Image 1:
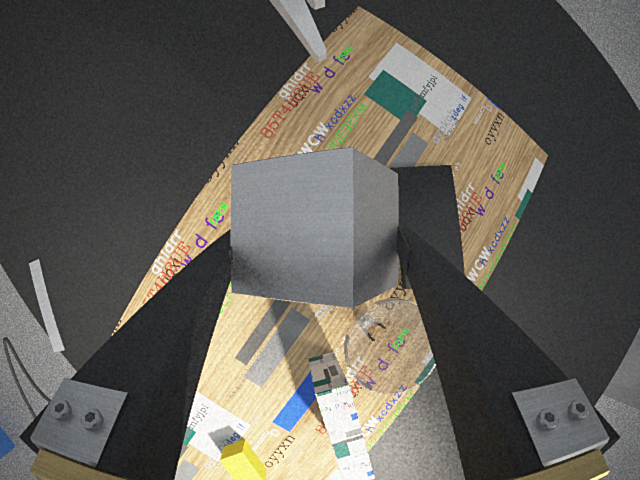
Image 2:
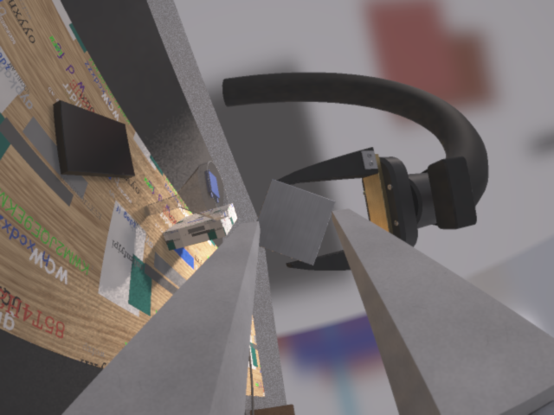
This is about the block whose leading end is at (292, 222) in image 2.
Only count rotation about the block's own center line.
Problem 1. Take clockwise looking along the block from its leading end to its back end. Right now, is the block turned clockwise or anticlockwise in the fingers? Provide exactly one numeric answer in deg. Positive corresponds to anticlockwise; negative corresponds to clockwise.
-29.0
